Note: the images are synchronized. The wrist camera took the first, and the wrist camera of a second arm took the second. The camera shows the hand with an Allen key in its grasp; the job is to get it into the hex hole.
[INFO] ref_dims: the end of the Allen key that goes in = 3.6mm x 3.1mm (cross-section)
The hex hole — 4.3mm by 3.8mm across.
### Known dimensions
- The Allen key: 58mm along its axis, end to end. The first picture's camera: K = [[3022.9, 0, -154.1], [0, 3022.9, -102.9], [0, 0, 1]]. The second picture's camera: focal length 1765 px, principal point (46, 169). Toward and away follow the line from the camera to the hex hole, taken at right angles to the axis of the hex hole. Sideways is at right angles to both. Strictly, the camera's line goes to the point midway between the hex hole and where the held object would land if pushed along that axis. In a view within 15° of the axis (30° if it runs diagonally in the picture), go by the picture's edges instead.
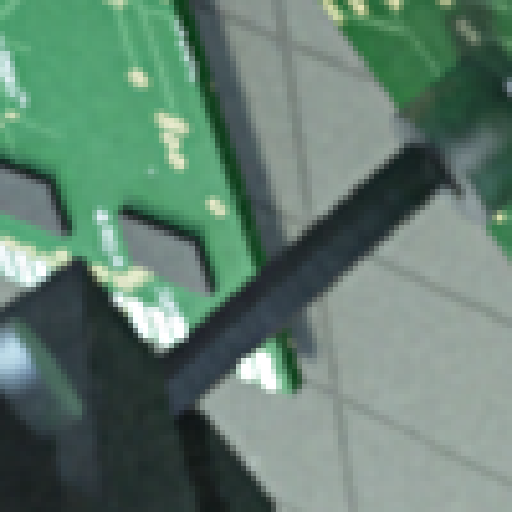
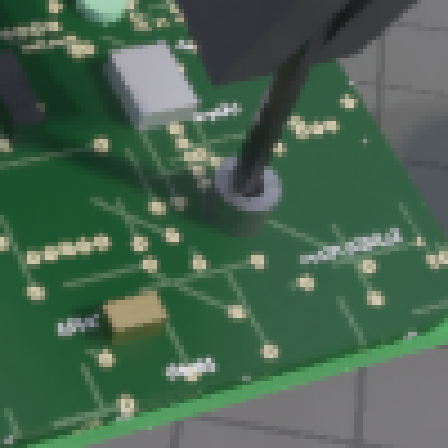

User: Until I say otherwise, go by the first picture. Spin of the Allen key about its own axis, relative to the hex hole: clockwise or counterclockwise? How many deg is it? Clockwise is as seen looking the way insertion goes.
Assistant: Can't tell exactly from this view: somewhere between 8.0° clockwise and 26.0° counterclockwise. A closer look or another angle would help.

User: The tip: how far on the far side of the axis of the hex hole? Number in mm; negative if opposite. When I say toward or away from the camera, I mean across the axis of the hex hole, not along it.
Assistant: -0.3

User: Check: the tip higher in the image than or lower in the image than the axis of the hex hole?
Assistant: Higher

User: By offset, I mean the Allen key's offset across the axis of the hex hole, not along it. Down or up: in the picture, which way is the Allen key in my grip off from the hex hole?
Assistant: up
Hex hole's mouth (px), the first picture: (438, 171)
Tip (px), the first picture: (428, 163)
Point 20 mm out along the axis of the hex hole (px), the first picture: (170, 401)
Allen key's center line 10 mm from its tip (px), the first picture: (296, 277)
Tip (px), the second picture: (243, 182)
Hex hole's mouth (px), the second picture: (248, 183)
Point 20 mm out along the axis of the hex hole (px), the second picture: (303, 72)
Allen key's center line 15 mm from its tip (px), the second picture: (279, 98)
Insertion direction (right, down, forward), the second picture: [-0.20, 0.59, 0.78]
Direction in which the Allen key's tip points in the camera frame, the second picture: [-0.18, 0.61, 0.77]
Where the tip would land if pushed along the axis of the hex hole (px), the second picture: (242, 183)
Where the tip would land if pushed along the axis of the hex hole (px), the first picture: (431, 161)
